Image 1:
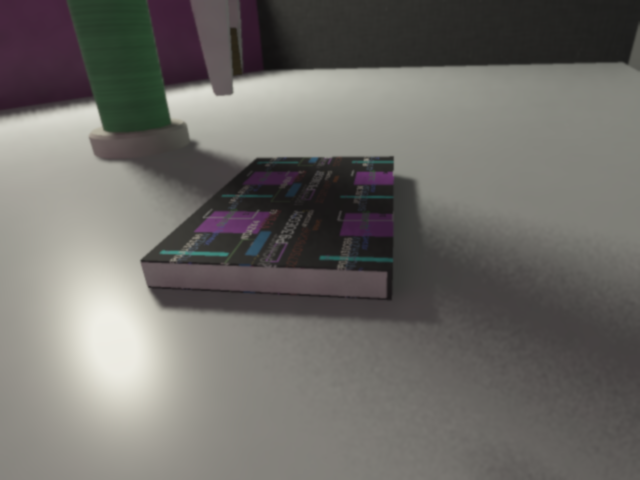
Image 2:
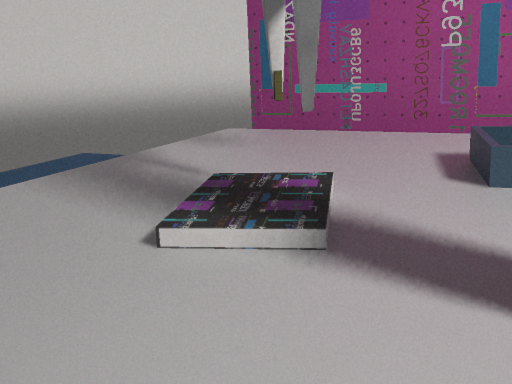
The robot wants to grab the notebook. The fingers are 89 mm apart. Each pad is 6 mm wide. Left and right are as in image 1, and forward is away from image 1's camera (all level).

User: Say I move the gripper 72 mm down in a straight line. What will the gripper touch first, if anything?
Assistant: The notebook
